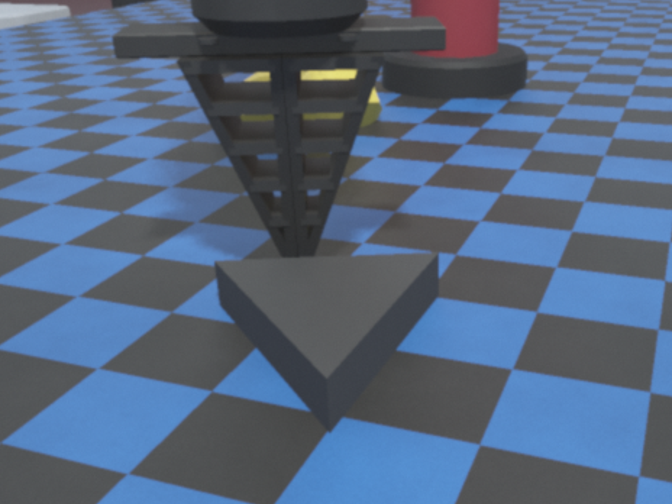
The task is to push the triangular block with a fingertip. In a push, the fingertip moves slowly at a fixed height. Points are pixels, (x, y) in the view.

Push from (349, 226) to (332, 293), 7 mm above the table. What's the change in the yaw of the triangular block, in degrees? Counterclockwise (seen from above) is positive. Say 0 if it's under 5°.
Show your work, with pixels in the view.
In the view, it goes mostly down.
The center of mass is at (328, 313).
The push's line passes through the center of mass.
Pushing down, through the center of mass, slides it with almost no turn.
Answer: 0
